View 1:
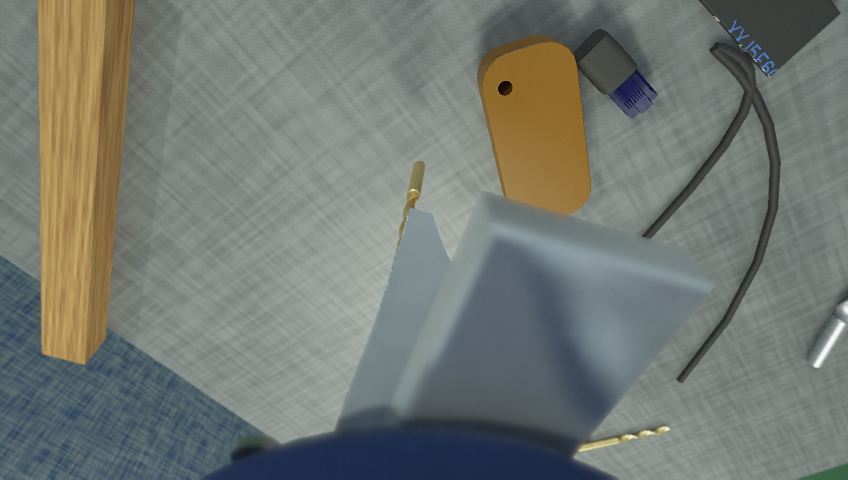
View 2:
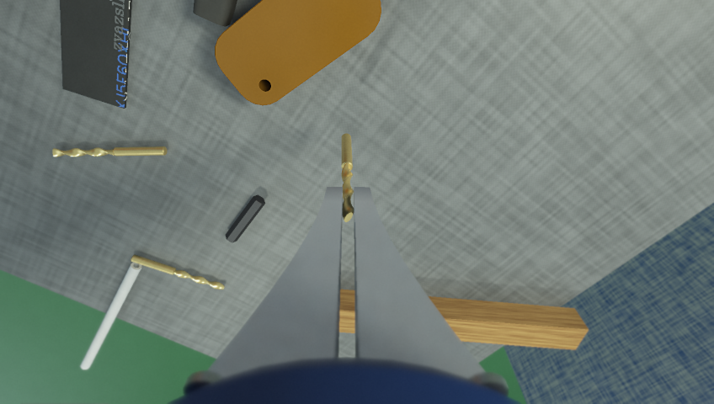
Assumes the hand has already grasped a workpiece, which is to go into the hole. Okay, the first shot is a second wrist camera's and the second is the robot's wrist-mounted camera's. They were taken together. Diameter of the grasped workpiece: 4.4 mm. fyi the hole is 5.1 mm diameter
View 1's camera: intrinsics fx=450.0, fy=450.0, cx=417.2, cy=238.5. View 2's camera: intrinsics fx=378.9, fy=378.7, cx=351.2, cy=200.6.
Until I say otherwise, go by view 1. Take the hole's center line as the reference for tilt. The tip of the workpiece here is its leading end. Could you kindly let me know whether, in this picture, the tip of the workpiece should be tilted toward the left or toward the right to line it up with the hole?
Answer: The tip should be tilted toward the left.
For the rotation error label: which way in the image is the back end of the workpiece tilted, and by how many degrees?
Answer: Left, 4°
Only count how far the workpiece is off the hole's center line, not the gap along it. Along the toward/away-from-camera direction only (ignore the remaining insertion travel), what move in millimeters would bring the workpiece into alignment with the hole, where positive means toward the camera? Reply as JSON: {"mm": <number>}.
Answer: {"mm": 16.4}
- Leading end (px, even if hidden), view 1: (419, 165)
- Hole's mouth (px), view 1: (505, 88)
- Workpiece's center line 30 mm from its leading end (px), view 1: (412, 202)
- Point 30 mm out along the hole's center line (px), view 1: (522, 112)
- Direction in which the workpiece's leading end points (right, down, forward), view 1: [0.08, -0.52, 0.85]
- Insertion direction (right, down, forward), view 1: [0.00, -0.52, 0.85]
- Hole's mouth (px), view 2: (265, 85)
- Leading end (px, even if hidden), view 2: (346, 137)
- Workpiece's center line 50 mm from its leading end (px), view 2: (348, 206)
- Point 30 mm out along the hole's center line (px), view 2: (248, 107)
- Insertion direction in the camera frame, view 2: [0.00, -0.52, 0.85]
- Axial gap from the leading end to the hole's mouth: 5.5 mm
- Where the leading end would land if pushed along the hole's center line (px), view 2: (346, 132)
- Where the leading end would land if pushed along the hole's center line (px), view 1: (419, 160)
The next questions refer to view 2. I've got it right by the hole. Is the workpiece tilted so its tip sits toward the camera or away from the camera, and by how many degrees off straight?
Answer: Tip toward the camera, 4°
